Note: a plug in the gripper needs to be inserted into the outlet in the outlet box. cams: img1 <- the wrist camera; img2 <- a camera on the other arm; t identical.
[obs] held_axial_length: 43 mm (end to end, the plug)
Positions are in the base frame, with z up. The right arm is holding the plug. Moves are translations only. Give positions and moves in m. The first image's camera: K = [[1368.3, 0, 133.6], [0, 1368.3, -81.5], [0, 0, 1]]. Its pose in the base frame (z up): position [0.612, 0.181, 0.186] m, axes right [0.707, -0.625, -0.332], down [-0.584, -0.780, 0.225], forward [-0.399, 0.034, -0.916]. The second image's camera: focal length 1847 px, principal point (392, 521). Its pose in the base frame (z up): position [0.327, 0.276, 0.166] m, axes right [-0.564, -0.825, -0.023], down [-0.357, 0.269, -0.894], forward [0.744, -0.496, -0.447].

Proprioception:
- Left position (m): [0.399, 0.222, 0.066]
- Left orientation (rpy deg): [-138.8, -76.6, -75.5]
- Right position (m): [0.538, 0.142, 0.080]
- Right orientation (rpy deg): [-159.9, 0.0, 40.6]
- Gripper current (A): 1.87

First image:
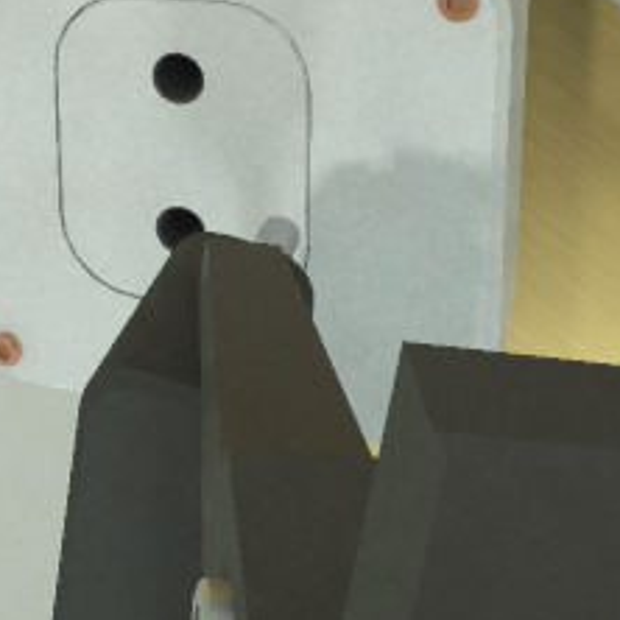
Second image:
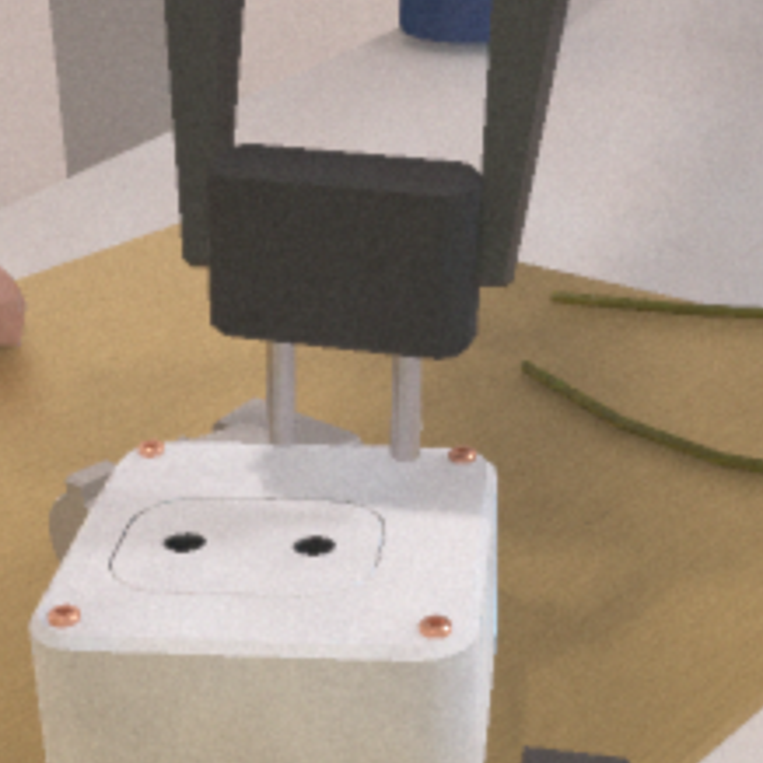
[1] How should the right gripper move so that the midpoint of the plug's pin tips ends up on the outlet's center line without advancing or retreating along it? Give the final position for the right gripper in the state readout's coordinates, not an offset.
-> [0.536, 0.160, 0.080]
